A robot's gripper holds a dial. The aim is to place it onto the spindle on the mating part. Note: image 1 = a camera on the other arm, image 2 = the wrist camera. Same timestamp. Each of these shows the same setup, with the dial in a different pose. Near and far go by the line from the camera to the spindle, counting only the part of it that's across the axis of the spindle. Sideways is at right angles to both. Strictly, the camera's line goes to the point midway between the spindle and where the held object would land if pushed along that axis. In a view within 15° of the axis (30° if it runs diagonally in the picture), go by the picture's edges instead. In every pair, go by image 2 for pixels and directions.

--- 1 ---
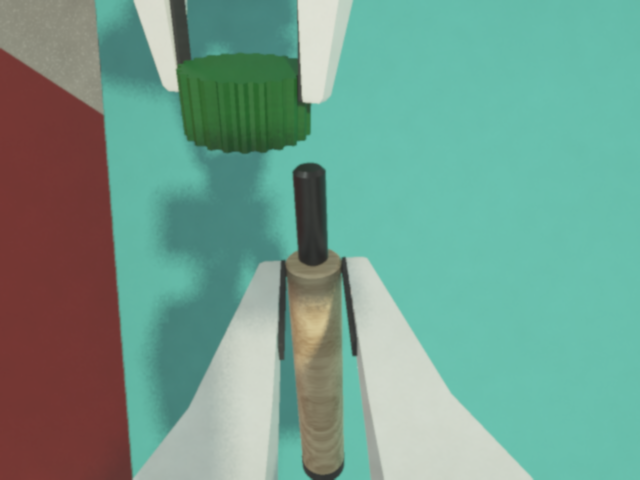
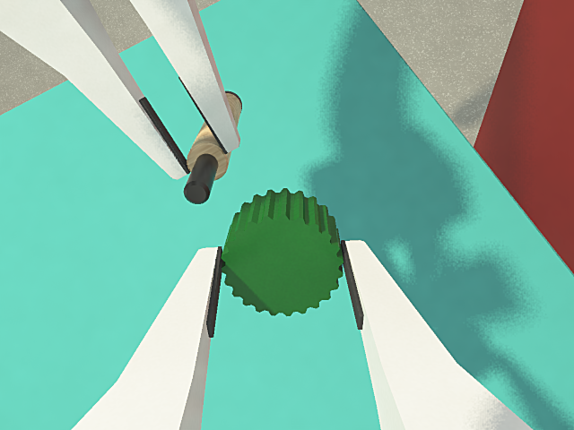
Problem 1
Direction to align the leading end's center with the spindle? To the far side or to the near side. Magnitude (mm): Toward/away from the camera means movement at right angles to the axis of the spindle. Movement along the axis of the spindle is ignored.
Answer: Near side, 11 mm
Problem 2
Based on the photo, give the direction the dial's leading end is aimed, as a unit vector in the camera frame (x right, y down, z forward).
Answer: [0.03, -0.47, 0.88]

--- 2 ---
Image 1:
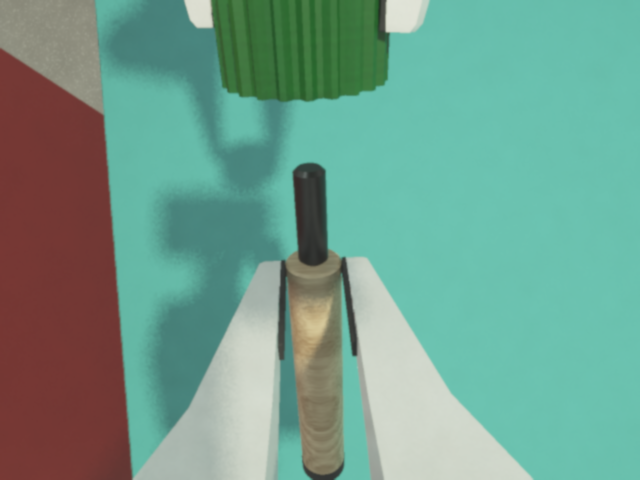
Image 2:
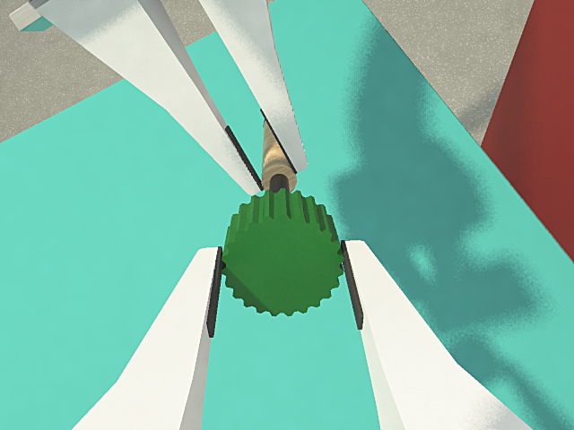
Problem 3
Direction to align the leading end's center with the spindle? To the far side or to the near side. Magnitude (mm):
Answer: 0 mm
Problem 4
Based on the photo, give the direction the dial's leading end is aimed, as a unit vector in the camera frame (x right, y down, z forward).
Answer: [-0.03, -0.46, 0.89]

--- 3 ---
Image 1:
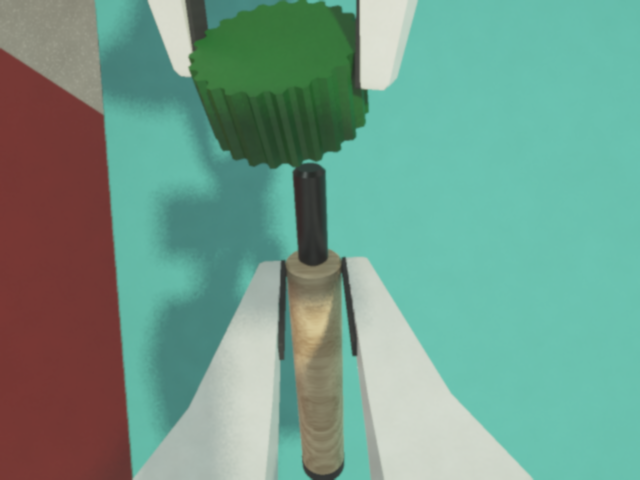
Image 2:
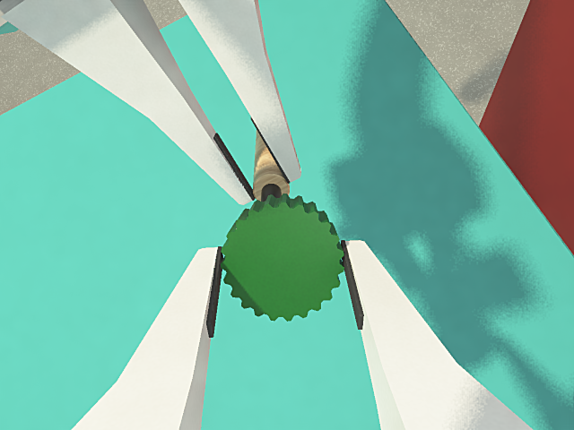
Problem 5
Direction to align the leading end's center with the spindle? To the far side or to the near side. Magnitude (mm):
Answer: 0 mm
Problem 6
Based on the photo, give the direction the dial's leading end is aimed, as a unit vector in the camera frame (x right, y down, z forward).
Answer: [0.02, -0.20, 0.98]

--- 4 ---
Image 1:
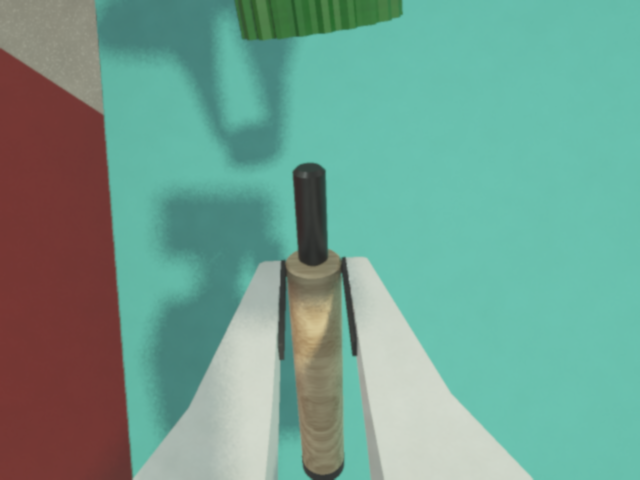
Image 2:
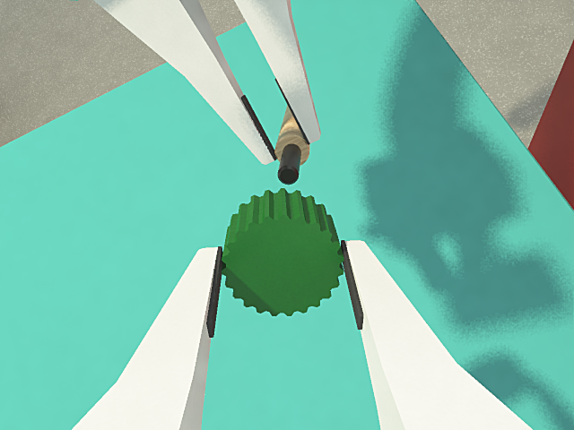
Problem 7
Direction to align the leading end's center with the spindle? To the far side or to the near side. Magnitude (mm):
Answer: Near side, 9 mm
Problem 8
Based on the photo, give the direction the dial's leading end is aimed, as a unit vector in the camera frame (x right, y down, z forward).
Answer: [-0.04, -0.47, 0.88]

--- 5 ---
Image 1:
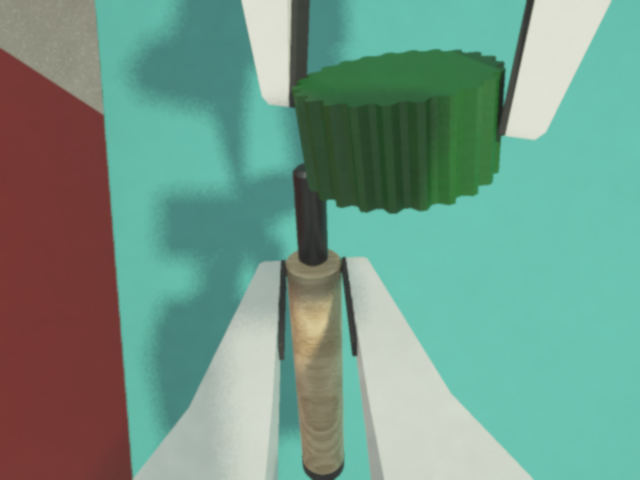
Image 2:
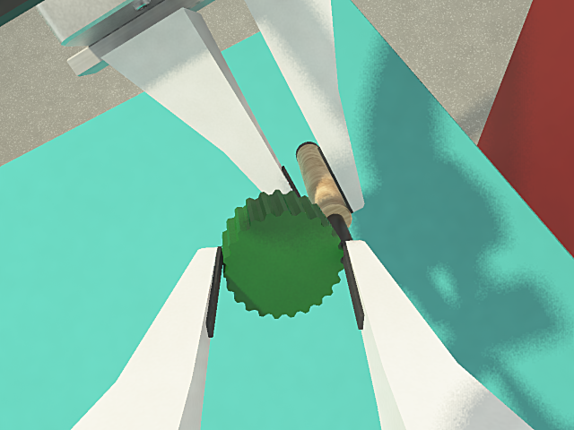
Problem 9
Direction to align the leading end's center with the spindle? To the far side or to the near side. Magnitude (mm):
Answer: Far side, 17 mm
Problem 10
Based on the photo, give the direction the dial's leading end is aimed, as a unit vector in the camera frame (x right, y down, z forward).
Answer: [-0.16, -0.39, 0.91]

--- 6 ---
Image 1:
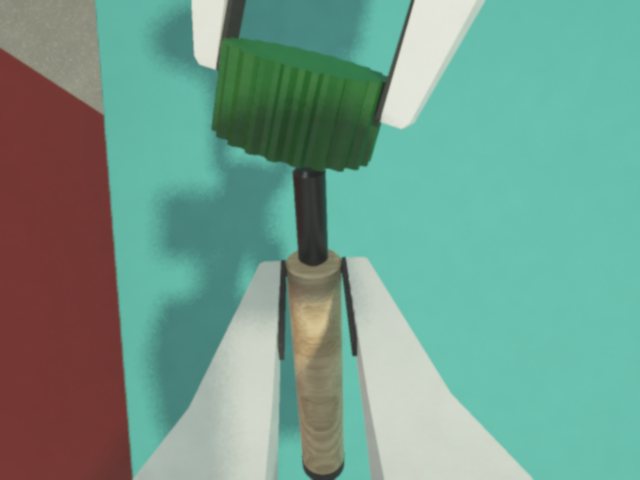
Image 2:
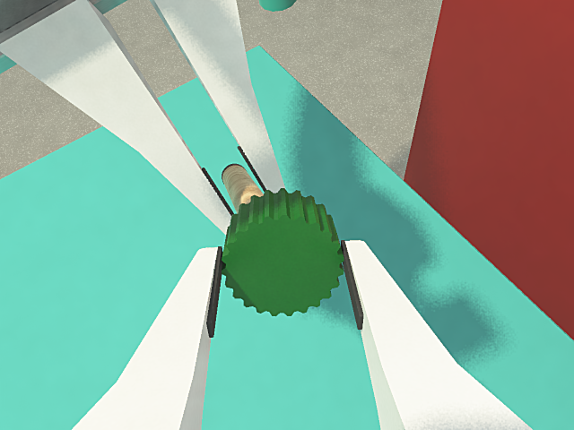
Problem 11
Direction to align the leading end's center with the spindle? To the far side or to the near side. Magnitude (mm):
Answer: Far side, 4 mm
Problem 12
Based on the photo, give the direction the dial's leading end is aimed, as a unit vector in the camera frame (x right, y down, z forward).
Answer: [-0.04, -0.47, 0.88]
